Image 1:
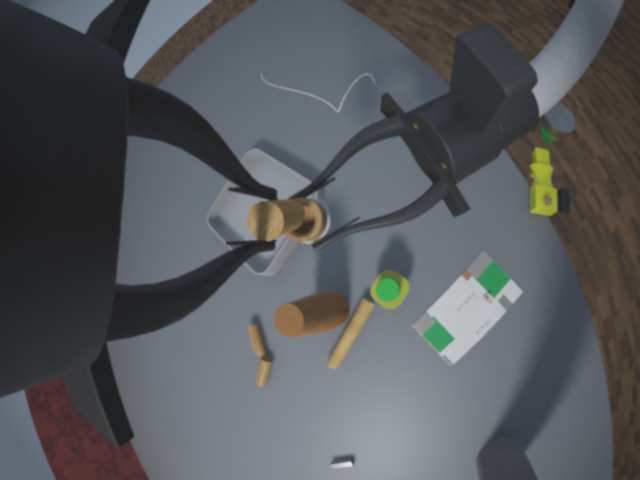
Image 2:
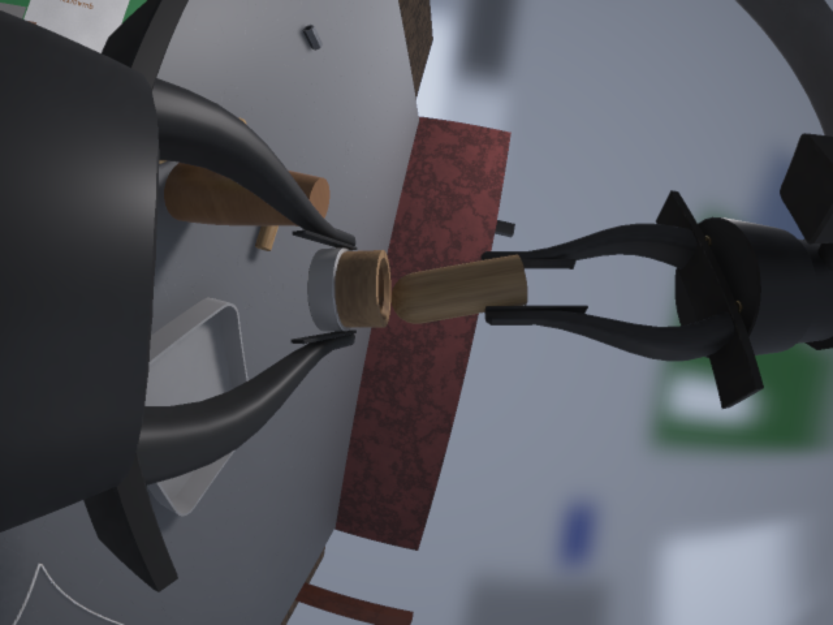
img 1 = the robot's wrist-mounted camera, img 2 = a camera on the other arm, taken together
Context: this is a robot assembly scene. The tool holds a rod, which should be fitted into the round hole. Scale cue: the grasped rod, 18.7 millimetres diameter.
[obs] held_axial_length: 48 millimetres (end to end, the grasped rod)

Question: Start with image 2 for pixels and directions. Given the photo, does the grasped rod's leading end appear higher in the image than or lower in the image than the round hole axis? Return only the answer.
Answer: Lower
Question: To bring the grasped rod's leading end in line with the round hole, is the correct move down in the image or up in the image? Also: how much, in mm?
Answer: Up, 5 mm
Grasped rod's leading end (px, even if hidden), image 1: (293, 213)
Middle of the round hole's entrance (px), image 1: (300, 219)
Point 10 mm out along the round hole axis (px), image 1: (294, 219)
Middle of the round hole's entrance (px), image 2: (384, 288)
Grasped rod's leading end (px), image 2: (392, 302)
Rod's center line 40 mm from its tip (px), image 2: (499, 283)
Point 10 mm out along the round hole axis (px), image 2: (411, 288)
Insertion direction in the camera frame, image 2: [-1.00, 0.01, 0.10]
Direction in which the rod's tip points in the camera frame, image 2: [-0.98, 0.17, 0.11]
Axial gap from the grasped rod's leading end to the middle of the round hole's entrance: 3 mm
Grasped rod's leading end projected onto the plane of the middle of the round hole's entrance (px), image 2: (385, 302)
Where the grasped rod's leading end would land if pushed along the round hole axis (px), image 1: (295, 213)
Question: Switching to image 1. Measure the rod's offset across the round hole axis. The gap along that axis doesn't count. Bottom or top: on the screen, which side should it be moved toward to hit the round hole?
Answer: bottom
